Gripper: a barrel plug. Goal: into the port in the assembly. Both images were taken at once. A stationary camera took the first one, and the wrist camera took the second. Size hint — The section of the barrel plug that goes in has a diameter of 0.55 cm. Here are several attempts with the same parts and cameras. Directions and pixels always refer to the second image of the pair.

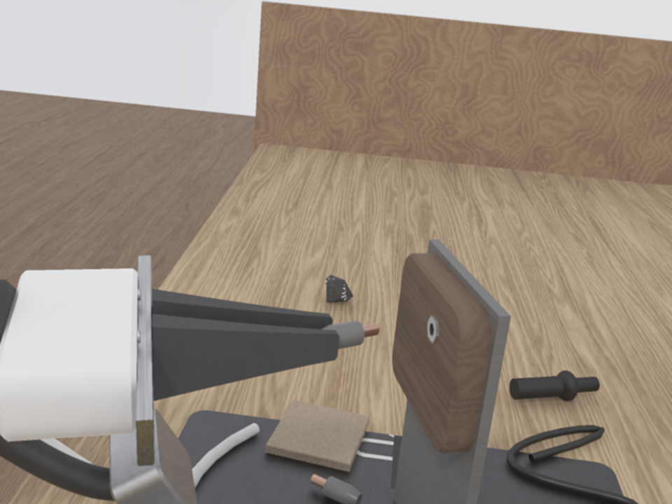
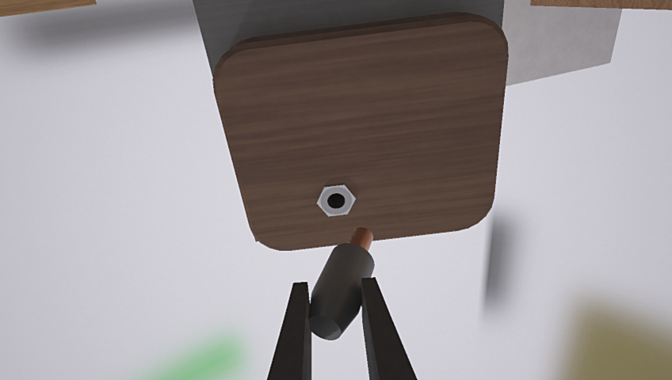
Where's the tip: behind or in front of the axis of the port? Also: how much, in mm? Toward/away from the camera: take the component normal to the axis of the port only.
in front, 2.5 mm
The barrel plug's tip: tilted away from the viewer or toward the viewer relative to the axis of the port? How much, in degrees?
toward, 2 deg
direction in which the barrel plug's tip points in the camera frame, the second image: [0.31, -0.52, 0.79]

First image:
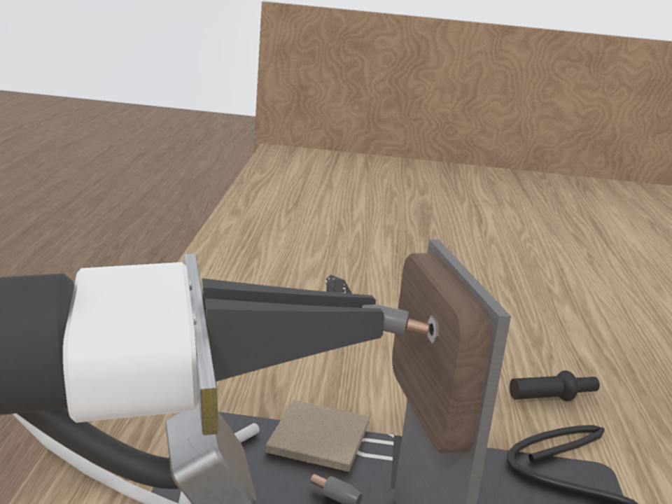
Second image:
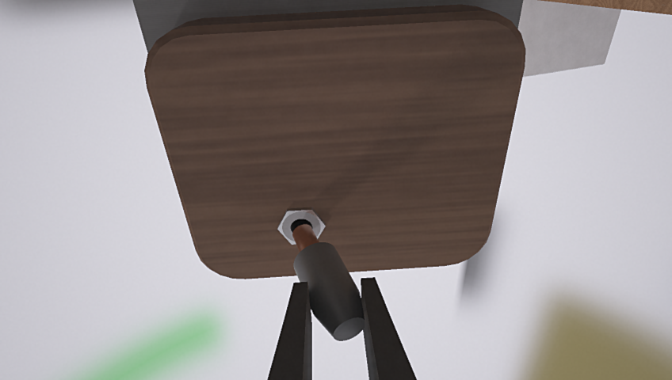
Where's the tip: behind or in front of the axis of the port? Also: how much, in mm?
behind, 0.1 mm
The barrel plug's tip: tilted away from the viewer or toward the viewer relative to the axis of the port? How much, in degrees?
toward, 4 deg
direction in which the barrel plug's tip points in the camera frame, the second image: [-0.38, -0.56, 0.74]

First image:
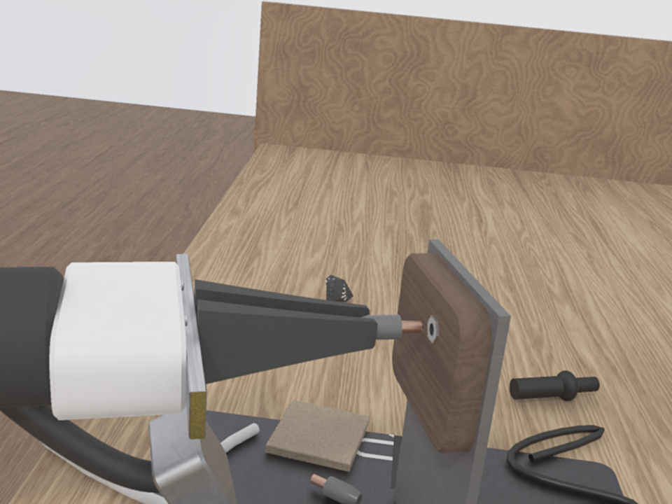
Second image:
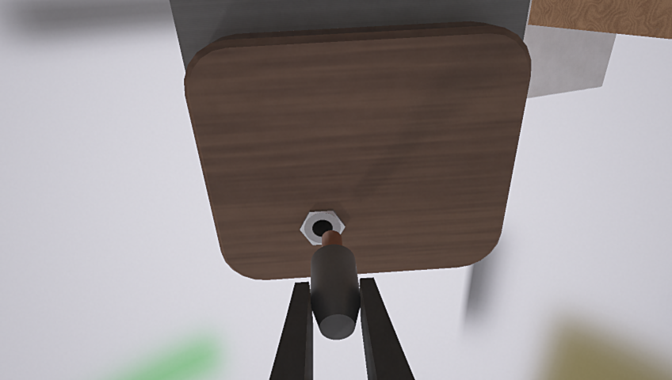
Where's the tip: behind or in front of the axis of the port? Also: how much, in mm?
behind, 0.3 mm
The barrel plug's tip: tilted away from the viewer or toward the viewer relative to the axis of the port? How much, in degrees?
0 deg
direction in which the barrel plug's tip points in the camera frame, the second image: [-0.05, -0.47, 0.88]

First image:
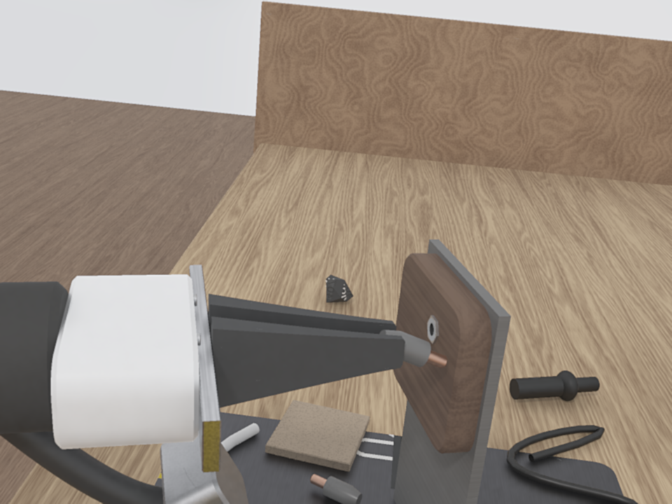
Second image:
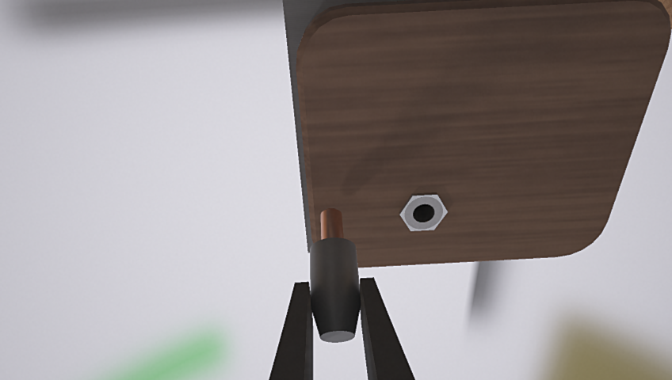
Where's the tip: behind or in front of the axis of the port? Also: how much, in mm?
in front, 7.9 mm
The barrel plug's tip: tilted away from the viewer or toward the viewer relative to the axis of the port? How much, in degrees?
toward, 22 deg
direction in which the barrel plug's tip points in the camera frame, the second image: [-0.05, -0.78, 0.63]

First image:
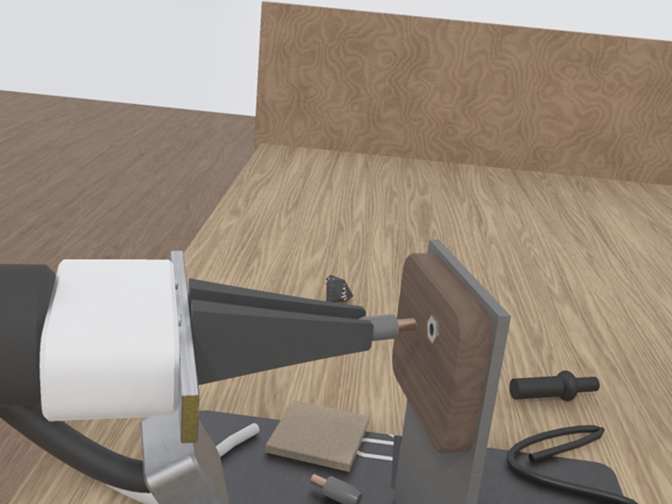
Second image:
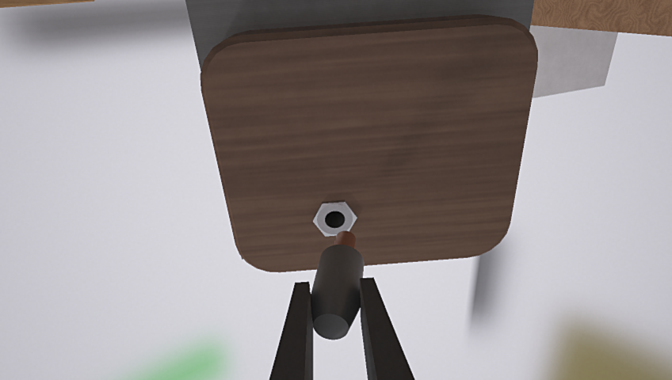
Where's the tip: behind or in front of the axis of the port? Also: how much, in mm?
behind, 1.6 mm
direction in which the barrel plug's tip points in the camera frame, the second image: [0.12, -0.46, 0.88]

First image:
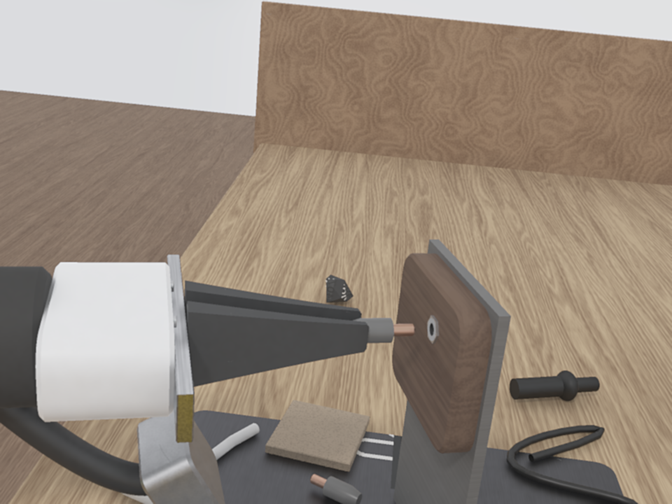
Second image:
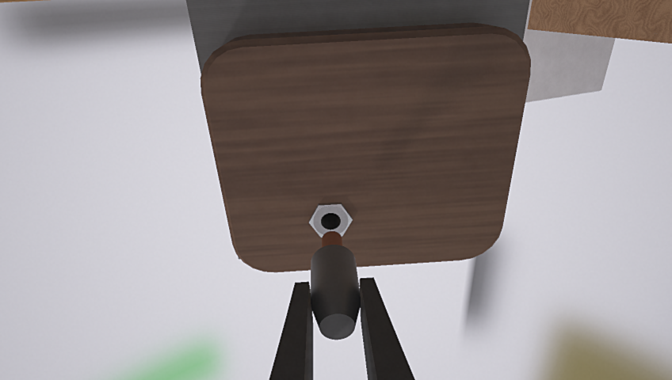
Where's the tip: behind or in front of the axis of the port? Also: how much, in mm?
0.0 mm
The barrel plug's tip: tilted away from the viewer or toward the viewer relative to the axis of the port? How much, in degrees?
0 deg
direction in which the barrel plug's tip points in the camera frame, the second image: [-0.04, -0.46, 0.89]
